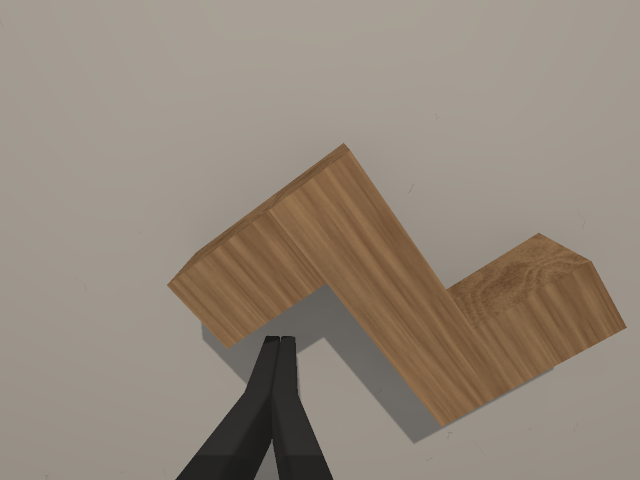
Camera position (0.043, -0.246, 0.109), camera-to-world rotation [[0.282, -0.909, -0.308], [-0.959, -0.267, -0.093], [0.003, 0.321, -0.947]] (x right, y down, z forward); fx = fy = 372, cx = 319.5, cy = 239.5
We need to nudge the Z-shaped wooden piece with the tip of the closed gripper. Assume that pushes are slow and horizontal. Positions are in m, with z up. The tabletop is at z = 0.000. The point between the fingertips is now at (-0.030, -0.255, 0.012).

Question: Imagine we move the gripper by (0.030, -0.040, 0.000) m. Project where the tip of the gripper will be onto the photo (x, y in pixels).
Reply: (438, 309)

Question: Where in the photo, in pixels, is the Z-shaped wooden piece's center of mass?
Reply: (393, 287)

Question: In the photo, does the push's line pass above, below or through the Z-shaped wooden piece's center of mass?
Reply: Below it

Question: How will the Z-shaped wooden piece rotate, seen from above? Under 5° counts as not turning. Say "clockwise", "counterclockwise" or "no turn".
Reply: counterclockwise

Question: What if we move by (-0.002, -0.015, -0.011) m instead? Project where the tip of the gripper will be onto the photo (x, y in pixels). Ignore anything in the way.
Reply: (325, 355)

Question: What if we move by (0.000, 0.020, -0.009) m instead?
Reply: (224, 327)
